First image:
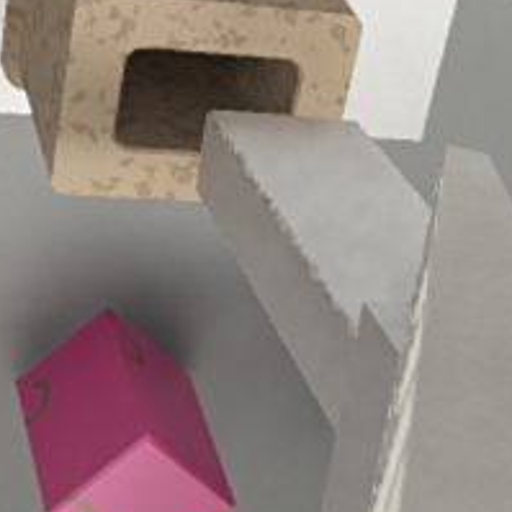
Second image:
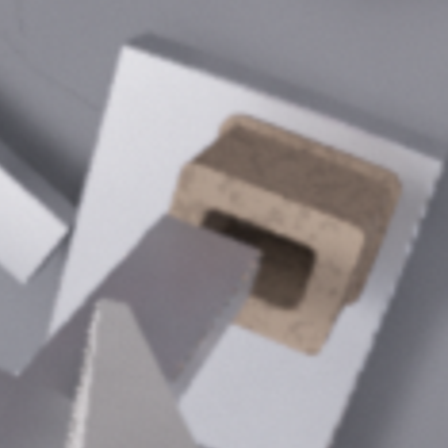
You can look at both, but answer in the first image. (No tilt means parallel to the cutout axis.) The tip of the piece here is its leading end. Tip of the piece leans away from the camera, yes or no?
Yes
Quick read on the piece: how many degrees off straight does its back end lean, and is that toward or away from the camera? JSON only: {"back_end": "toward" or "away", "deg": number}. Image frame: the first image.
{"back_end": "toward", "deg": 5}
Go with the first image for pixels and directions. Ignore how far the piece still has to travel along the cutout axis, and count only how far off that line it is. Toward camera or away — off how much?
5 mm away from the camera.
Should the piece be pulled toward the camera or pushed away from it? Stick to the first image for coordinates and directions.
pulled
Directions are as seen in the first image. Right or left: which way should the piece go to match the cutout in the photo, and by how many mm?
Left, 5 mm
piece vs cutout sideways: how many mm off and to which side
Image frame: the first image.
5 mm, right
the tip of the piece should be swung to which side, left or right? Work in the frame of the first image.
right
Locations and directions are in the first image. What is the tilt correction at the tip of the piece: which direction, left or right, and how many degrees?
Right, 4°
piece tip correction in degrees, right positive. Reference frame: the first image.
4
